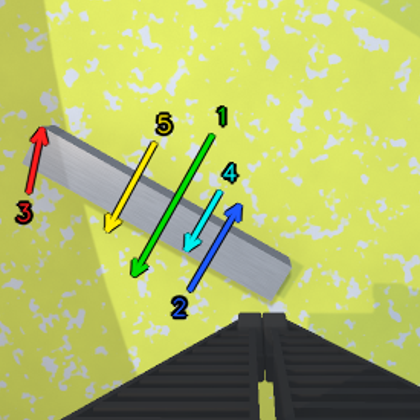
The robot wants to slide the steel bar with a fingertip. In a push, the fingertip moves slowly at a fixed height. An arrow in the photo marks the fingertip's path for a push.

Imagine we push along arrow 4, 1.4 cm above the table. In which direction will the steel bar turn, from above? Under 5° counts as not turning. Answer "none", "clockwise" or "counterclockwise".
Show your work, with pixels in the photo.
The push goes from (219, 192) to (187, 248).
In the photo, it goes mostly down.
The center of mass is at (162, 212).
The push's line passes right of the center of mass.
Pushing down, right of the center of mass, turns it clockwise.
Answer: clockwise
